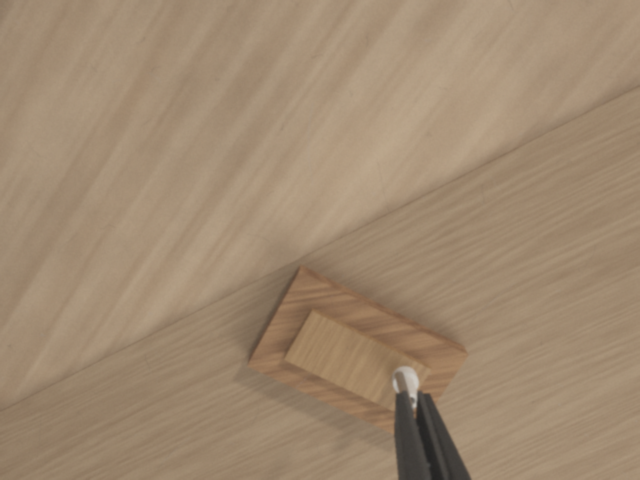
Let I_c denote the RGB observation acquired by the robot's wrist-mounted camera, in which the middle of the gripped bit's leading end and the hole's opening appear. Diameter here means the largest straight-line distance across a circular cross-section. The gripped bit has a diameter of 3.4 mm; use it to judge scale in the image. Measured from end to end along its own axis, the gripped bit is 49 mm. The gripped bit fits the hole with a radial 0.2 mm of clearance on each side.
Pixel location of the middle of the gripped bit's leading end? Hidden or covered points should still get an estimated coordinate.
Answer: (399, 374)

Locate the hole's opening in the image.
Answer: (410, 401)

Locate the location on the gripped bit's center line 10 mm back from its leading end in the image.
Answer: (403, 389)

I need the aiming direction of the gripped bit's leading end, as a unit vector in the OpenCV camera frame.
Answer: [-0.01, -0.29, 0.96]

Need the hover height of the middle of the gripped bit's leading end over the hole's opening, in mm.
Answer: 16.5

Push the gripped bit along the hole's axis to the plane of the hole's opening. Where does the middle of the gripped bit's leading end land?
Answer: (393, 353)

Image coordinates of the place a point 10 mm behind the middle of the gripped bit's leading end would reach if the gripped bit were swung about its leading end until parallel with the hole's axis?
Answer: (403, 389)

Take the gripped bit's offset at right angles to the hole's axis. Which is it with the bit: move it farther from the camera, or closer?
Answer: Move it farther from the camera, 23.2 mm.

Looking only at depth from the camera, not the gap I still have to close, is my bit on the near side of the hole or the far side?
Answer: It's on the near side.
